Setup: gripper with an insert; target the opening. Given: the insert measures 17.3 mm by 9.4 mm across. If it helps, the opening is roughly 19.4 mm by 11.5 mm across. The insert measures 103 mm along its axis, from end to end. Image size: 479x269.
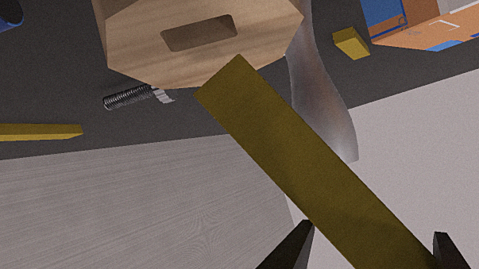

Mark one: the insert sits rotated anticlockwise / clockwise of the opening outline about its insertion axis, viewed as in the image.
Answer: anticlockwise

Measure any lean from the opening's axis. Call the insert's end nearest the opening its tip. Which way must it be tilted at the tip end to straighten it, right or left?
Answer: right

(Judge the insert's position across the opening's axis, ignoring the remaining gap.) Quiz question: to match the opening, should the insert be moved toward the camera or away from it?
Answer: Toward it

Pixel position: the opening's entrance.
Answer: (200, 33)

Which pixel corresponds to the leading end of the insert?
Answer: (220, 79)

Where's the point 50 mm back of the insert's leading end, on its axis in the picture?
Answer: (340, 205)

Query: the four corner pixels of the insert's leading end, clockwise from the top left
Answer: (191, 93), (238, 52), (246, 65), (202, 104)

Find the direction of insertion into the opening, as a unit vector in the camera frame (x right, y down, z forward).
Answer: [-0.31, -0.94, 0.17]

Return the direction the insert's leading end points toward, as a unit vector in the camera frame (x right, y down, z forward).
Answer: [-0.69, -0.72, 0.09]

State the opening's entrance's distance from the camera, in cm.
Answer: 14.1 cm

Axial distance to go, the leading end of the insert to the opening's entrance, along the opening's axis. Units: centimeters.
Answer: 1.16 cm

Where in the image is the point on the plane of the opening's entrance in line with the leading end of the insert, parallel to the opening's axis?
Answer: (209, 43)

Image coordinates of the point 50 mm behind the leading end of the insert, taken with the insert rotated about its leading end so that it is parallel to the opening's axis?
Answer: (269, 246)

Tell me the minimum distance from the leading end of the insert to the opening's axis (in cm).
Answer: 0.59 cm
